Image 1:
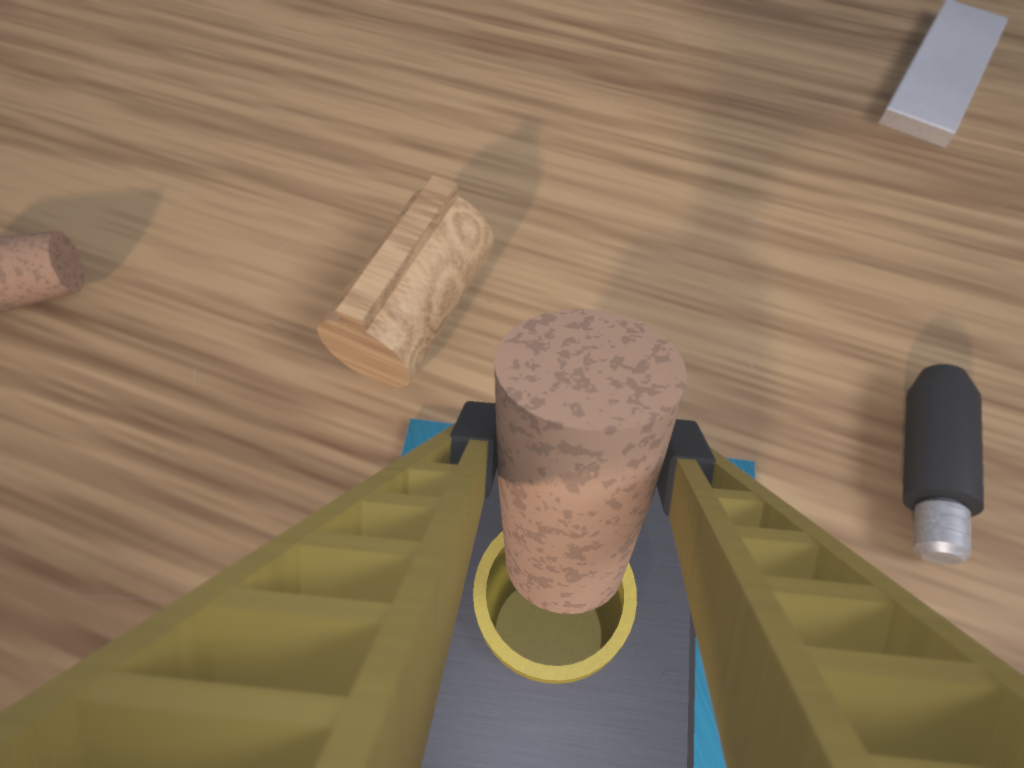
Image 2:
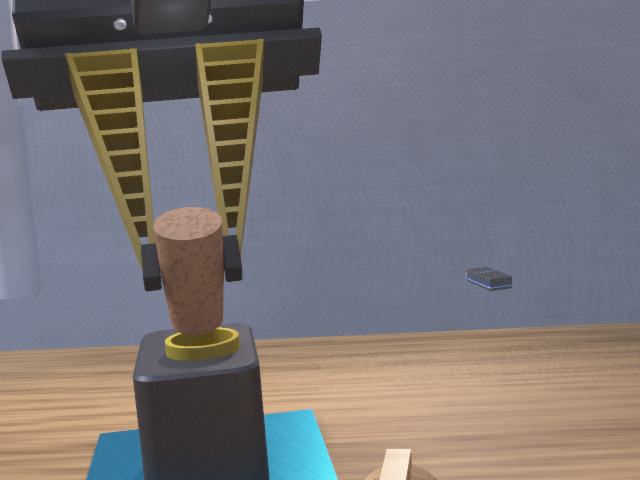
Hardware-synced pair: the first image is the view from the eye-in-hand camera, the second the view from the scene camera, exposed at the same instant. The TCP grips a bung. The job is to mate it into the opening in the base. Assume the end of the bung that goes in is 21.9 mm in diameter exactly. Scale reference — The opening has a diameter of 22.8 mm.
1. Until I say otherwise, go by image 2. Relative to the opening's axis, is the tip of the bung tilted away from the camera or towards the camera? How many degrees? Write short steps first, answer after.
If it were straight, the bung would be seen about 76° from end-on
It's seen about 55° from end-on
Its top leans 76 - 55 = 21° towards the camera, so its tip points away from the camera
Final answer: away, 21°

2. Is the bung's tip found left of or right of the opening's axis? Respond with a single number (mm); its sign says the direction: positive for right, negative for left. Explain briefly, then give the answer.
Tip at (197, 320), opening at (201, 337)
Gap along the axis ≈ 7.5 mm
Pushed straight in, it lands at (199, 340)
Its miss has a component of 2.8 px left
Scale that way ≈ 2.77 px/mm
Offset = 2.8 / 2.77 = 1.0 mm
Final answer: -1.0

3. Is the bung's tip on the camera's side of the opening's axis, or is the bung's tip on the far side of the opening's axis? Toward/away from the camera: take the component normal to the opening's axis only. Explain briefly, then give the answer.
Image 2: tip at (197, 320), opening at (201, 337)
Image 1: tip at (564, 560), opening at (554, 591)
Let g be the gap along the axis, d the offset away from image 2's camera, and s the offset to the right in image 2
s ≈ -1.0 mm
In image 2 it looks 6.4 mm out along the axis: 0.97 g + 0.26 d = 6.4
In image 1 it looks 4.9 mm out along the axis: 0.22 g - 0.97 d - 0.07 s = 4.9
Solving: g = 7.5 mm, d = -3.3 mm
Final answer: camera's side
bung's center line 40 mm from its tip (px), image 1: (590, 364)
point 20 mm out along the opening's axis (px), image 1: (560, 560)
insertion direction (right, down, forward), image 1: [0.01, 0.49, 0.87]
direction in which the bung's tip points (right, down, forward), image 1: [-0.04, 0.77, 0.64]
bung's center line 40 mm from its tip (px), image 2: (187, 223)
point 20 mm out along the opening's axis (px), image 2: (196, 284)
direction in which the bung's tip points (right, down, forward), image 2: [0.02, 0.87, 0.50]
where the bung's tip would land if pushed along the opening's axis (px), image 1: (562, 572)
